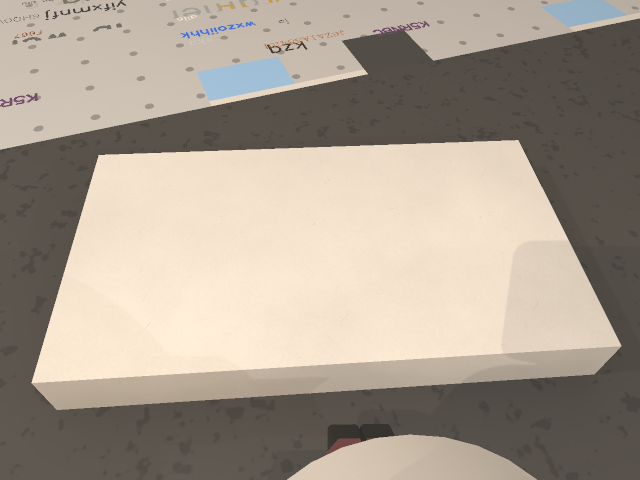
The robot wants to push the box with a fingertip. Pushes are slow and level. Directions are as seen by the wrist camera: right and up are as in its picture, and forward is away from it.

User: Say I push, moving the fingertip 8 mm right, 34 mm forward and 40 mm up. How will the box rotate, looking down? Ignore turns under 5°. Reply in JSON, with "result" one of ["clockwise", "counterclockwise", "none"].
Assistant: {"result": "counterclockwise"}

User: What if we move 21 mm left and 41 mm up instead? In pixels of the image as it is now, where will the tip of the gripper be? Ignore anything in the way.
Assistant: (284, 299)

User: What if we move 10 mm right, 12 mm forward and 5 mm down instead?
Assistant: (387, 444)

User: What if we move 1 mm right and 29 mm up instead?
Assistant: (362, 341)
